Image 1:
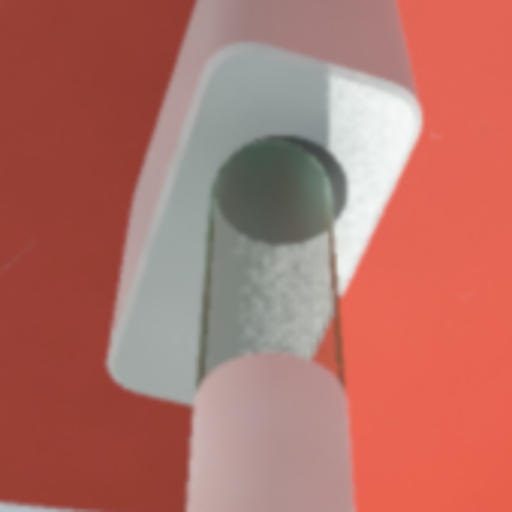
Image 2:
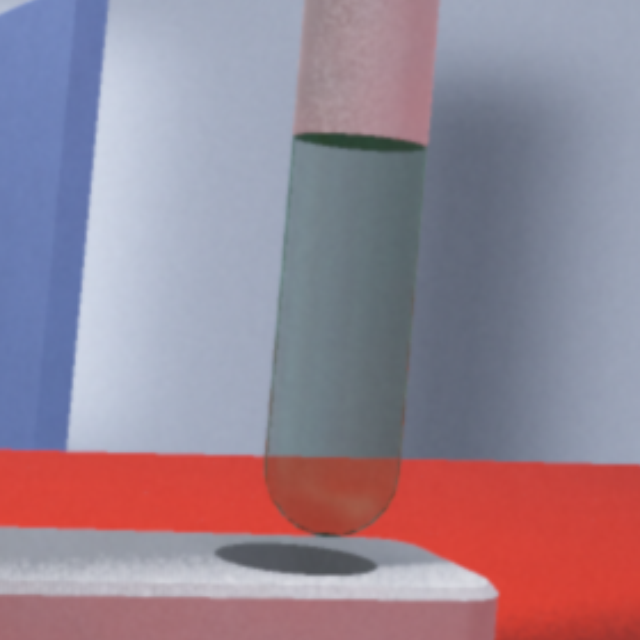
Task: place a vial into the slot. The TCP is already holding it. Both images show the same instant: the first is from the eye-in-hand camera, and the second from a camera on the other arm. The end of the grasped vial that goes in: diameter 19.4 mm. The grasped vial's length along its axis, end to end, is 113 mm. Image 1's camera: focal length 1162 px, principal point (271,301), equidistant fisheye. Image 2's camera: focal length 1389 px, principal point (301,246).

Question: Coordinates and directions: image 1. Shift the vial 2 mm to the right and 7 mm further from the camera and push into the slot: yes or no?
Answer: Yes. It's already straight, so go ahead.
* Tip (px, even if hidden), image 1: (271,168)
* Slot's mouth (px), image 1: (282,191)
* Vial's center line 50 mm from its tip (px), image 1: (271,375)
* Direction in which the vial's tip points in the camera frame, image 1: [0.00, -0.63, 0.77]
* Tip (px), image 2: (326,534)
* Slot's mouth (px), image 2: (296,558)
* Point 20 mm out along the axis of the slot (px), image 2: (308,414)
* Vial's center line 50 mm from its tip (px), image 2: (356,185)
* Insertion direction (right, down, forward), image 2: [-0.09, 1.00, -0.04]
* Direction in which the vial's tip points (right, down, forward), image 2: [-0.09, 1.00, -0.04]
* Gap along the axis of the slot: 3 mm
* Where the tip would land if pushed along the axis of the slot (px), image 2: (324,554)
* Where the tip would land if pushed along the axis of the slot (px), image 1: (271,159)
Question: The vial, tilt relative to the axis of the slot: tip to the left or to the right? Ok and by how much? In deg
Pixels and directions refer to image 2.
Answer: 0.0°
